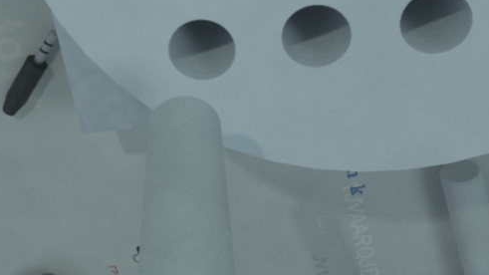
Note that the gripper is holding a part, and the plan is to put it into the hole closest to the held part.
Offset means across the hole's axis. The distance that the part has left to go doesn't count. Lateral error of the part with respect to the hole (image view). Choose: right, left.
Left
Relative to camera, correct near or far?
Near
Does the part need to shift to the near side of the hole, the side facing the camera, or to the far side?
near
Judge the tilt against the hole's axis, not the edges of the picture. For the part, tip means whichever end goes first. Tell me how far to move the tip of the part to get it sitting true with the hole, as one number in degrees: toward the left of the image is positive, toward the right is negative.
-4°
